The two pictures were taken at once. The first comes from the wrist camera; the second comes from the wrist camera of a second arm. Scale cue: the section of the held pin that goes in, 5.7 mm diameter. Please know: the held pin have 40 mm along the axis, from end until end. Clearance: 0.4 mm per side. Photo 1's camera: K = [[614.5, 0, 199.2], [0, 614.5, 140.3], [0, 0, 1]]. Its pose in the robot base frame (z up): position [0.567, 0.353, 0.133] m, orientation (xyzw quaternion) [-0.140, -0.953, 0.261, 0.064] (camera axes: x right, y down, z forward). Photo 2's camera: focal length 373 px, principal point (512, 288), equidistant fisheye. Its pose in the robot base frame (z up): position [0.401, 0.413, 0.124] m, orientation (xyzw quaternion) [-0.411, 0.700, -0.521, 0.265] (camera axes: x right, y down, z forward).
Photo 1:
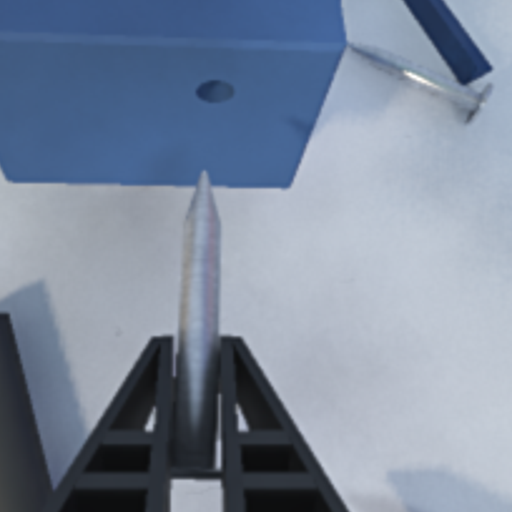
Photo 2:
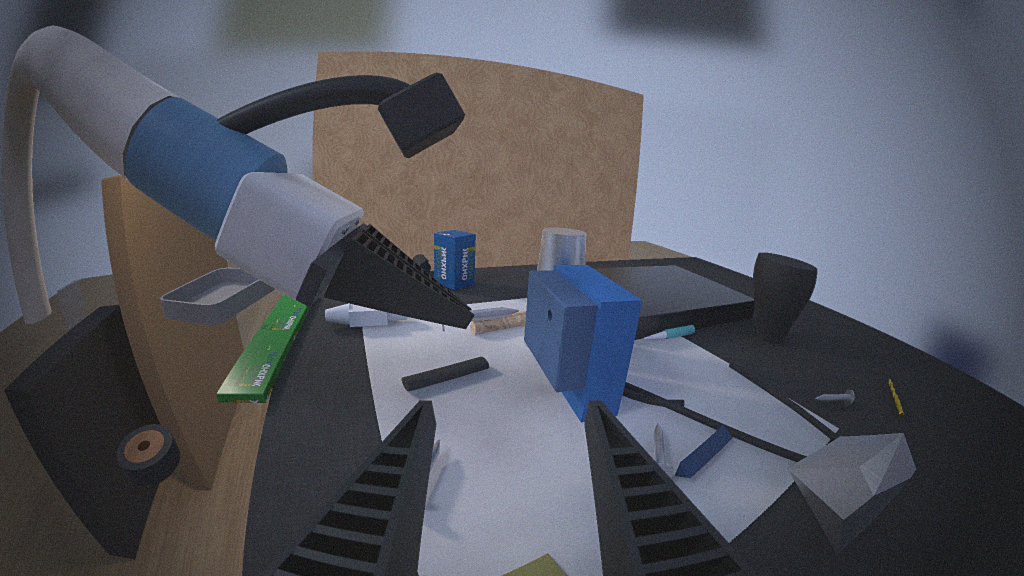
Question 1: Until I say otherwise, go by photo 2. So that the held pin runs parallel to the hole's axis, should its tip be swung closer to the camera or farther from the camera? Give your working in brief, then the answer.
If it were straight, the held pin would be seen about 75° from end-on
It's seen about 79° from end-on
Its rear end leans 79 - 75 = 4° farther from the camera, so its tip points closer to the camera
So: farther
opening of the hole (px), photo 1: (215, 91)
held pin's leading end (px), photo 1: (204, 172)
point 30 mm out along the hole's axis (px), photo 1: (217, 264)
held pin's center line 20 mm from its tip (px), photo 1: (199, 309)
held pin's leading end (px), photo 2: (518, 310)
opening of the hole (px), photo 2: (549, 315)
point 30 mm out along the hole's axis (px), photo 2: (494, 318)
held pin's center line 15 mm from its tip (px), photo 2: (490, 313)
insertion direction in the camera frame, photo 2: [0.97, -0.02, 0.25]
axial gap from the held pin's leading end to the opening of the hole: 16.7 mm
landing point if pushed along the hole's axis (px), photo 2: (549, 309)
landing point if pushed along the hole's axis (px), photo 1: (204, 81)
